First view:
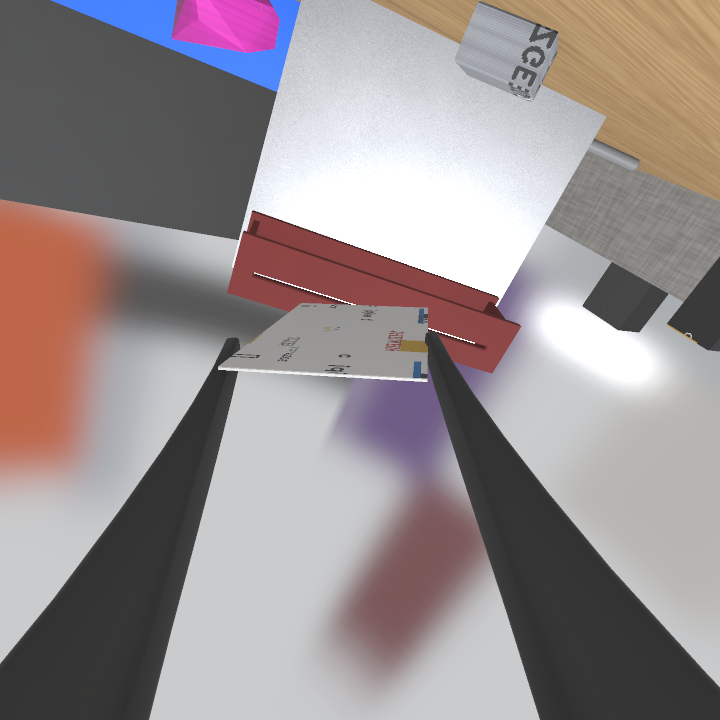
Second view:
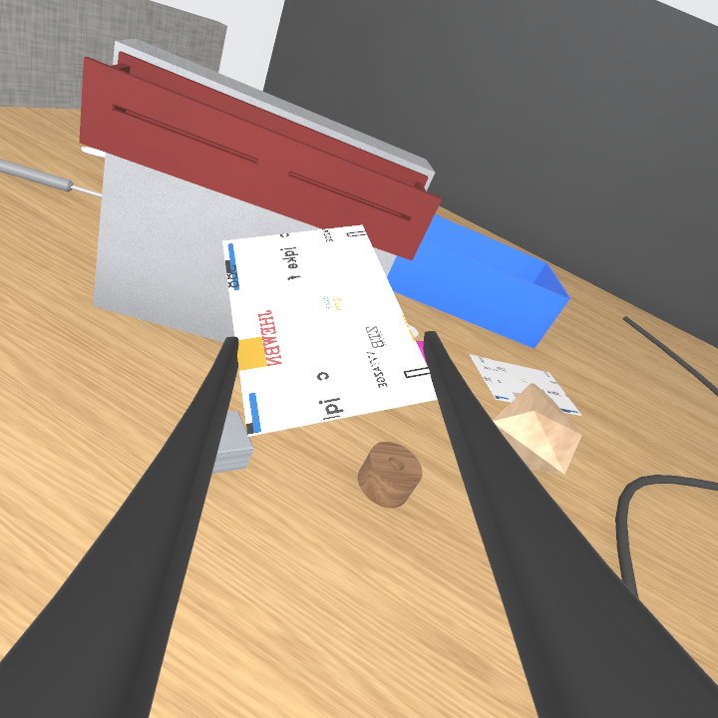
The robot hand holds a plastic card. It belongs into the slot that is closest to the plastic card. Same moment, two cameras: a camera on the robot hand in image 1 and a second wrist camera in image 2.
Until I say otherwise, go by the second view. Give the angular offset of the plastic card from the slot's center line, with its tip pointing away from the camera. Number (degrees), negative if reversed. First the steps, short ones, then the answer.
If it were straight, the plastic card would be seen about 21° from end-on
It's seen about 35° from end-on
Its rear end leans 35 - 21 = 14° farther from the camera, so its tip points closer to the camera
Answer: -14

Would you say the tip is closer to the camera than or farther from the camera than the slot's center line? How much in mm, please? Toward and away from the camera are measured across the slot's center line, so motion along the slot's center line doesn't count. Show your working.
The second view: tip at [294, 233], slot at [352, 198]
The first view: tip at [363, 306], slot at [310, 292]
Let g be the gap along the axis, d the offset away from the second view's camera, and s the offset to the right in the second view
s ≈ -22.8 mm
In the second view it looks 10.0 mm out along the axis: 0.29 g + 0.94 d + 0.17 s = 10.0
In the first view it looks 4.7 mm out along the axis: 0.41 g - 0.91 d + 0.02 s = 4.7
Solving: g = 26.9 mm, d = 6.5 mm
Answer: 6.5 mm farther

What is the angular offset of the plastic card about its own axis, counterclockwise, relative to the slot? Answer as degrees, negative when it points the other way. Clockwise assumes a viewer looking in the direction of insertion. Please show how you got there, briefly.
Across its tip, its midline runs from [226, 241] to [358, 225]
Matched to the slot, that would run from [227, 219] to [353, 245]
So it's rolled about 21° counterclockwise
Answer: 21

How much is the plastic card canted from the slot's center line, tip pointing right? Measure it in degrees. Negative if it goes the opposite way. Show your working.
Tip at [294, 233]
50 mm back along its center line: [321, 324]
If it were straight, that would be at [284, 295]
The difference has a component of 36.5 px right
At about 3.26 px/mm, that's 36.5 / 3.26 = 11.2 mm
Its rear end leans asin(11.2 / 50) = 13° that way, so its tip points left
Answer: -13

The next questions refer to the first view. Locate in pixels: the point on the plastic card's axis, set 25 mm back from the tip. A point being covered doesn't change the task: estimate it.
[355, 319]

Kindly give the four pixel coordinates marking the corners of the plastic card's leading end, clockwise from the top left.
[304, 302], [424, 307], [424, 309], [304, 305]

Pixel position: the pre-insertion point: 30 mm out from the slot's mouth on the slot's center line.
[309, 321]

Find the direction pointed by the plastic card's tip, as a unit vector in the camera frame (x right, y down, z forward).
[0.14, -0.30, 0.94]

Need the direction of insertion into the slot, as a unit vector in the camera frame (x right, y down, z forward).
[-0.07, -0.53, 0.85]

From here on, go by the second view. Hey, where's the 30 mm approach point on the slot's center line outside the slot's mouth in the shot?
[355, 222]

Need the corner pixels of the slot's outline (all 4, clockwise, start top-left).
[292, 173], [408, 217], [407, 220], [291, 177]

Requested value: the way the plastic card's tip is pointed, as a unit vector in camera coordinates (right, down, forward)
[-0.25, -0.74, 0.62]

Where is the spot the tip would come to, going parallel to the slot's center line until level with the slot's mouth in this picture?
[298, 210]

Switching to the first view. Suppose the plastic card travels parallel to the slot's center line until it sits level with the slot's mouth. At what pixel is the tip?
[359, 281]

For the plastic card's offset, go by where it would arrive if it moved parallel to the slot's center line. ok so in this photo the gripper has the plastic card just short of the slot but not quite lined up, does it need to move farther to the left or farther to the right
farther to the left

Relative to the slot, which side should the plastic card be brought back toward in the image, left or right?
Left
